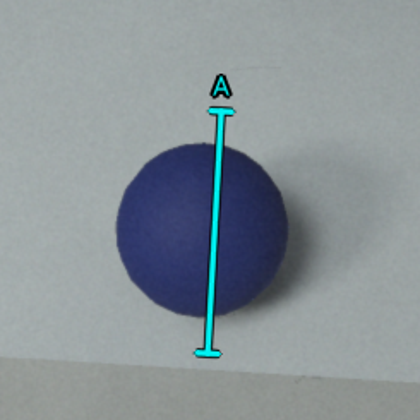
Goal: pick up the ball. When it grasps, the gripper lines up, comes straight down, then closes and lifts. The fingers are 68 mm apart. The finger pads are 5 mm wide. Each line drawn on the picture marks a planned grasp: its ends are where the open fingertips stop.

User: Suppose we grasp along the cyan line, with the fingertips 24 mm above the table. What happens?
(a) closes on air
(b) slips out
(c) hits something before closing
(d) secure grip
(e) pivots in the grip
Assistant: d
